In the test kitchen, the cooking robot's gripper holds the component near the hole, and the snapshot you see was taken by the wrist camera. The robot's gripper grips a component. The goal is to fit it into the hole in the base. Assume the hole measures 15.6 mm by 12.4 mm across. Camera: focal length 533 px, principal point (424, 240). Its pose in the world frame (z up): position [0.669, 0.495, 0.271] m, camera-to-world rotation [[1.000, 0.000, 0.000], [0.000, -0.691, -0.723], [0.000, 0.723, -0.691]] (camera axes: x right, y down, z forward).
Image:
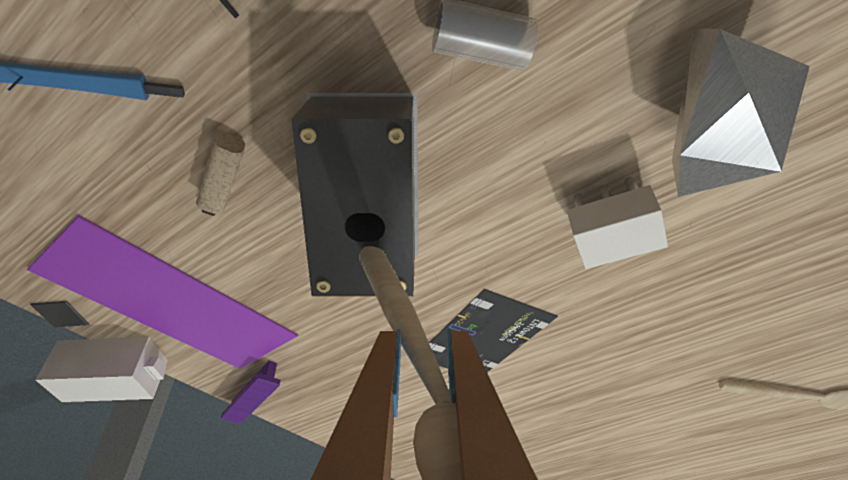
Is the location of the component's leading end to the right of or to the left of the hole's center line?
right

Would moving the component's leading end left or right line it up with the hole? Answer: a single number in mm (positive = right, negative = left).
-3.6

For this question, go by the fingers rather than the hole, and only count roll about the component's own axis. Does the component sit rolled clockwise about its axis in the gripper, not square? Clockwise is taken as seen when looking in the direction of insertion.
yes

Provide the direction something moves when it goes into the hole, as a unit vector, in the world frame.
[0.00, -0.33, -0.94]

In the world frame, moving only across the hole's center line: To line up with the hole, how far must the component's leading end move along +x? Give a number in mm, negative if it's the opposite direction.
-1.4

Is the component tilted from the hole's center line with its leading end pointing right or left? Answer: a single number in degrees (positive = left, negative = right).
18

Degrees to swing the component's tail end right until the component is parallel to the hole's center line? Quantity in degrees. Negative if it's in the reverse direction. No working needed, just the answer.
-18

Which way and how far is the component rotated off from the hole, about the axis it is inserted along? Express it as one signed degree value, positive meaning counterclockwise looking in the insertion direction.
-15°

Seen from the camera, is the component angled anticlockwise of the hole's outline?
No

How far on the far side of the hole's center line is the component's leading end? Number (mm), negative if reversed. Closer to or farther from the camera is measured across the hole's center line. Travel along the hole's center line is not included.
9.0

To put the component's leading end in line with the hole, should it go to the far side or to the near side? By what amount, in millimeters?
9.0 mm to the near side

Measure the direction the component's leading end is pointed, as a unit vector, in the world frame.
[-0.32, -0.30, -0.90]

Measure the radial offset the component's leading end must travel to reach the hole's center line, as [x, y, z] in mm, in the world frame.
[-1.4, 9.0, -3.2]

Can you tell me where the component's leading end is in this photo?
(369, 251)

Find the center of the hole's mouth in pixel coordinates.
(364, 227)

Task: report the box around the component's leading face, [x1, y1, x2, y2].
[361, 246, 377, 256]

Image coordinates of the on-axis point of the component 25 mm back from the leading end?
(386, 284)

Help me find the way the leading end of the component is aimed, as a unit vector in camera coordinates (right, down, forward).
[-0.32, -0.45, 0.84]

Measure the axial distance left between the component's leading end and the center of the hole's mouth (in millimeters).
1.1

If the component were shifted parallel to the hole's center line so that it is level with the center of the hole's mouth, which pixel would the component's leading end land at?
(369, 249)
